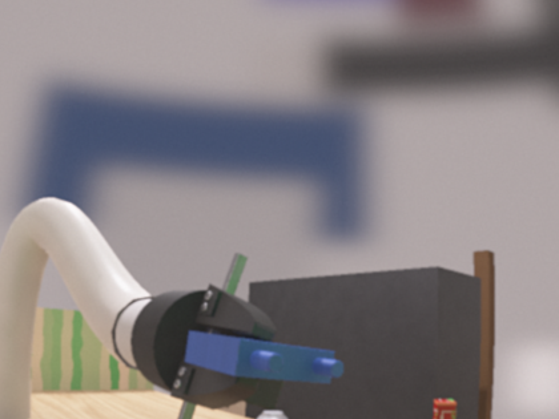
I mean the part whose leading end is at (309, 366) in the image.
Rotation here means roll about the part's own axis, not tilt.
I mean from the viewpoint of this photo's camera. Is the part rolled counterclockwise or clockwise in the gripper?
Counterclockwise
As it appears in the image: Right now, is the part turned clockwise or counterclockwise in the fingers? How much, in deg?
12 degrees counterclockwise
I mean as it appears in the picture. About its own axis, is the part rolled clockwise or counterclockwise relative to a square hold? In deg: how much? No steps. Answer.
12 degrees counterclockwise
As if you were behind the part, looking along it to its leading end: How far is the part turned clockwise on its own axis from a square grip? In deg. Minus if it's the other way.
12
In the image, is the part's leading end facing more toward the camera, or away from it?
Toward
